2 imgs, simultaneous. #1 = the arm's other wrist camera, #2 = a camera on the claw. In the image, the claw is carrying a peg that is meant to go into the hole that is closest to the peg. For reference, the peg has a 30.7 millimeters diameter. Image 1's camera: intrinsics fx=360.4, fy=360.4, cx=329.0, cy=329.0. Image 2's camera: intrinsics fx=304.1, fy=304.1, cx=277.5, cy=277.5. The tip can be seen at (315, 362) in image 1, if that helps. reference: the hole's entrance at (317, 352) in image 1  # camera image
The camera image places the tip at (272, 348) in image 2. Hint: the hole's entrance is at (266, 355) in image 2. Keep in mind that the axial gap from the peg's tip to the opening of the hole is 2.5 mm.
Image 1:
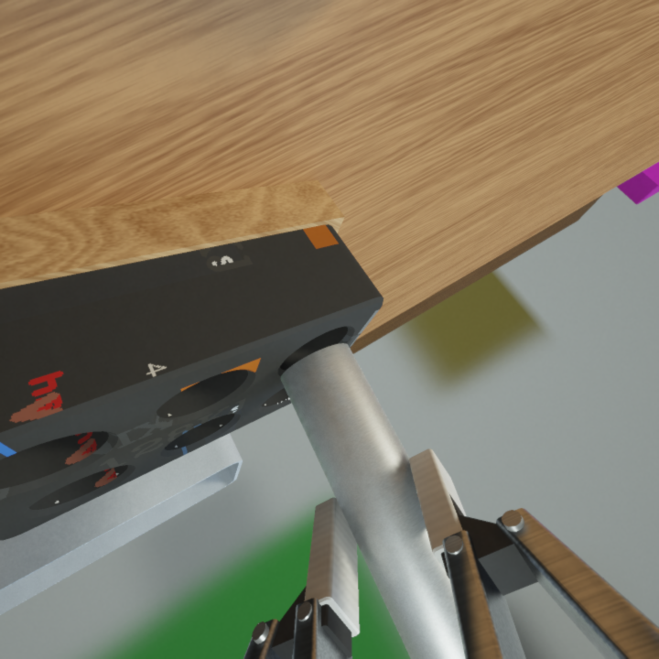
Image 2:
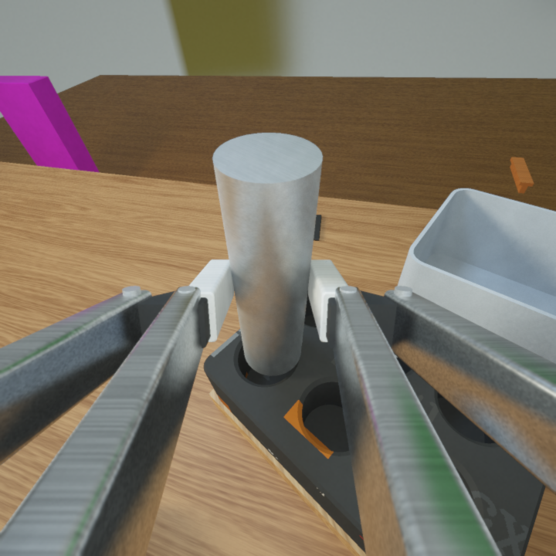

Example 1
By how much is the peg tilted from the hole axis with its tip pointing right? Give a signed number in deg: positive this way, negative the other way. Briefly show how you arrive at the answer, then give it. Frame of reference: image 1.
Tip at (315, 362)
50 mm back along its center line: (374, 480)
If it were straight, that would be at (382, 476)
The difference has a component of 9.2 px left
At about 2.73 px/mm, that's 9.2 / 2.73 = 3.4 mm
Its tail end leans asin(3.4 / 50) = 4° that way, so its tip points right
Answer: 4
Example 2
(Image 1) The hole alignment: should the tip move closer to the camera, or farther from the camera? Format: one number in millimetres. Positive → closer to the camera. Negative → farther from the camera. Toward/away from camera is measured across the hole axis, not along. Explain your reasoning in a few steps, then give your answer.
Image 1: tip at (315, 362), hole at (317, 352)
Image 2: tip at (272, 348), hole at (266, 355)
Let g be the gap along the axis, d the offset away from image 1's camera, and s the offset to the right in image 1
s ≈ -2.9 mm
In image 1 it looks 3.2 mm out along the axis: 0.96 g + 0.27 d = 3.2
In image 2 it looks 2.5 mm out along the axis: 0.49 g + 0.78 d + 0.39 s = 2.5
Solving: g = 2.5 mm, d = 3.1 mm
Answer: 3.1
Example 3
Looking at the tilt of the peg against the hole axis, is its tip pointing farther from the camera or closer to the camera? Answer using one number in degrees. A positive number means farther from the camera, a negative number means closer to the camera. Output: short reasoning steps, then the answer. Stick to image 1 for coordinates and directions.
If it were straight, the peg would be seen about 75° from end-on
It's seen about 76° from end-on
Its tail end leans 76 - 75 = 1° farther from the camera, so its tip points closer to the camera
Answer: -1
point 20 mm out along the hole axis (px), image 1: (342, 395)
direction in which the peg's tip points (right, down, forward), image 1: [-0.45, -0.84, 0.30]
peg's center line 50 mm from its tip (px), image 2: (271, 287)
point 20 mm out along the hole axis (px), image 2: (262, 334)
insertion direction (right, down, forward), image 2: [0.07, 0.68, 0.73]
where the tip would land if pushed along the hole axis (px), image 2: (273, 351)
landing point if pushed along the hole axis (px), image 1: (312, 357)
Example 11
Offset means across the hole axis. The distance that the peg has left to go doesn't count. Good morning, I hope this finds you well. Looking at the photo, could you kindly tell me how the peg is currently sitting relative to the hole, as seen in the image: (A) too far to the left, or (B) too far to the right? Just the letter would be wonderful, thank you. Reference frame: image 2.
B
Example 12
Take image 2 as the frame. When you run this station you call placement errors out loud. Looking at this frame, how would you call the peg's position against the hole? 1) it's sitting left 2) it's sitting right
2
